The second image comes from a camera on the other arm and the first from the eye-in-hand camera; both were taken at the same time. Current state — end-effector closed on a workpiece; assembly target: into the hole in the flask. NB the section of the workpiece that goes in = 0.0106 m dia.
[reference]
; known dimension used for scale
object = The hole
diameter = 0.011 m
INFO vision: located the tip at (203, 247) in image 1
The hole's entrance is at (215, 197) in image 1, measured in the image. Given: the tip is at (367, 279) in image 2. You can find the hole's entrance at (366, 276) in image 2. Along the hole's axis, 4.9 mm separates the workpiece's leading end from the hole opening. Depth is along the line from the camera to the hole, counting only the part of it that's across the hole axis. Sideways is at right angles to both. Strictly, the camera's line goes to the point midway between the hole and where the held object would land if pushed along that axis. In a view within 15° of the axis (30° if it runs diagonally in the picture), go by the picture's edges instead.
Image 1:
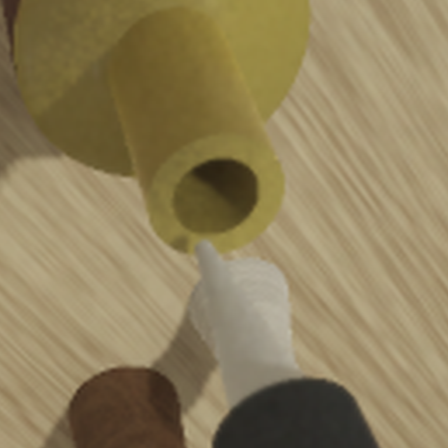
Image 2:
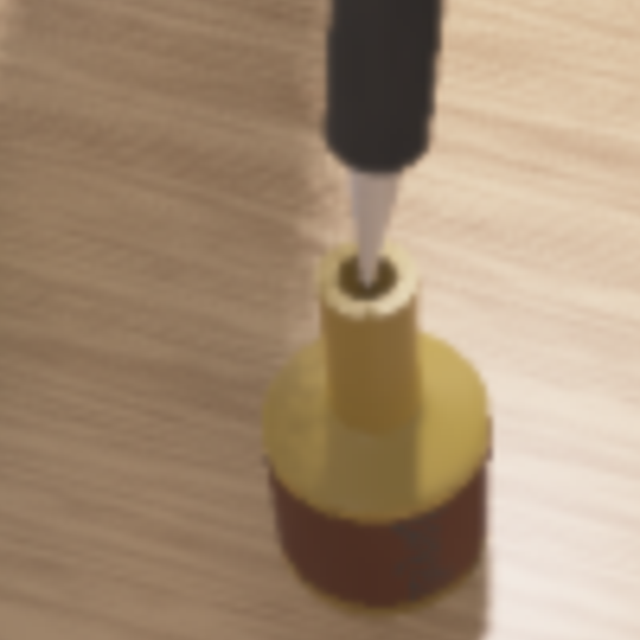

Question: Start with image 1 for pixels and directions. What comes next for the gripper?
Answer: Tilt the workpiece's back end 3° left and 4° closer to the camera, pivoting on its tip. Move the workpiece 3.4 mm right and 3.0 mm closer to the camera. Then push it straight in.
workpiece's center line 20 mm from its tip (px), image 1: (247, 348)
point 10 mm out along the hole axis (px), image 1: (231, 241)
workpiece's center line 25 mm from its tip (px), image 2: (374, 179)
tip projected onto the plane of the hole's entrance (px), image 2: (368, 297)
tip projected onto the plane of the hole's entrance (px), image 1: (196, 226)
